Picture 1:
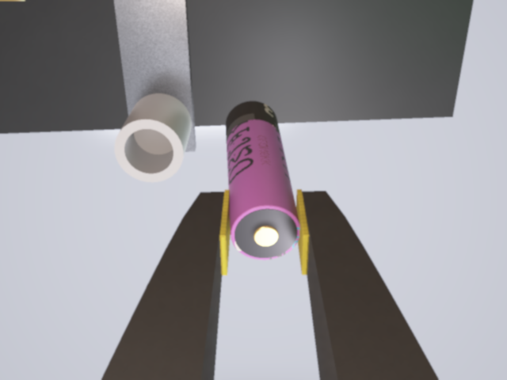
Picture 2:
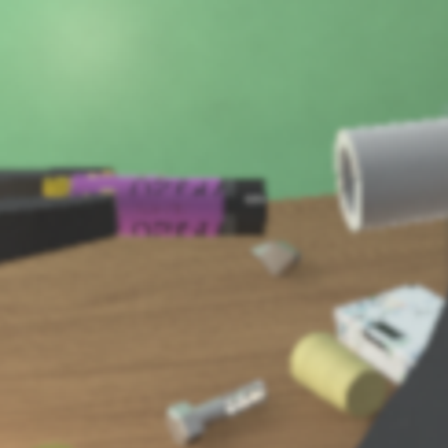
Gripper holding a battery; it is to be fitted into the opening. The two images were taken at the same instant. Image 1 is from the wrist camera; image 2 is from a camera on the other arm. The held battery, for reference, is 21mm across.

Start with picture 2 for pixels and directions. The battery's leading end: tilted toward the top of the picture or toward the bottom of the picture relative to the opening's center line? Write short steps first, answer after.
Leading end at (265, 207)
50 mm back along its center line: (127, 206)
If it were straight, that would be at (128, 224)
The difference has a component of 18.8 px toward the top of the picture
At about 2.86 px/mm, that's 18.8 / 2.86 = 6.6 mm
Its rear end leans asin(6.6 / 50) = 8° that way, so its leading end points toward the bottom of the picture
=> down
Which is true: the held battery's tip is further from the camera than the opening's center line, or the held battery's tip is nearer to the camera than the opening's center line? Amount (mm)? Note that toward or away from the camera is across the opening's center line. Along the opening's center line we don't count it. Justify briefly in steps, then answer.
Picture 2: leading end at (265, 207), opening at (347, 180)
Picture 1: leading end at (251, 124), opening at (148, 151)
Let g be the gap along the axis, d the offset away from picture 2's camera, and s the offset downward in picture 2
s ≈ 5.1 mm
In picture 2 it looks 31.1 mm out along the axis: 0.98 g + 0.21 d = 31.1
In picture 1 it looks -26.2 mm out along the axis: 0.44 g - 0.63 d - 0.64 s = -26.2
Solving: g = 20.8 mm, d = 50.9 mm
=> 50.9 mm further
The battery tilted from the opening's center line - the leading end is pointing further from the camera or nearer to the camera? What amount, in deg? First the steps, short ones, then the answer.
If it were straight, the battery would be seen about 83° from end-on
It's seen about 85° from end-on
Its rear end leans 85 - 83 = 2° further from the camera, so its leading end points nearer to the camera
=> 2° nearer
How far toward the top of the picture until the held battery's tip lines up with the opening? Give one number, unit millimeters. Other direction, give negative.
+5.1
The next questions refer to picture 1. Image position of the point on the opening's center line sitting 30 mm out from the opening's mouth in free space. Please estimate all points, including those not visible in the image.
(136, 181)
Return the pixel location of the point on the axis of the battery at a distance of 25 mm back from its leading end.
(255, 156)
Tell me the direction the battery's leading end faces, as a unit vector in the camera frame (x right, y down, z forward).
[-0.07, -0.58, 0.81]
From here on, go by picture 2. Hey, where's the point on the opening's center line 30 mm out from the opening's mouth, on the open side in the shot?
(253, 193)
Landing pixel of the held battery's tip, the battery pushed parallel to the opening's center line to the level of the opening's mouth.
(321, 199)
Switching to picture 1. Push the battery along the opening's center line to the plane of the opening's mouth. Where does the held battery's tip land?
(251, 106)
